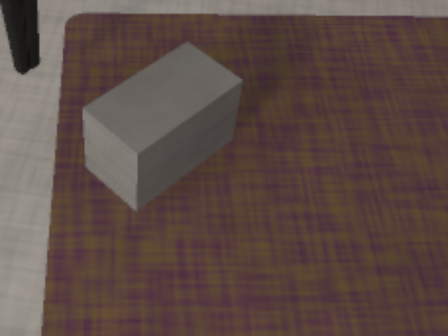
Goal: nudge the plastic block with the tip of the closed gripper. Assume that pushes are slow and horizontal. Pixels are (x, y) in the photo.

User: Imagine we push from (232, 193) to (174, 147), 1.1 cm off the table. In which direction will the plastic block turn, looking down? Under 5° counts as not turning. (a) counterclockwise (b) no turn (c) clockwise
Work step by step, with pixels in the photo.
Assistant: In the photo, it goes mostly left.
The center of mass is at (162, 124). Projected to the push's height, it's at (161, 135).
The push's line passes through the center of mass.
Pushing left, through the center of mass, slides it with almost no turn.
Answer: b
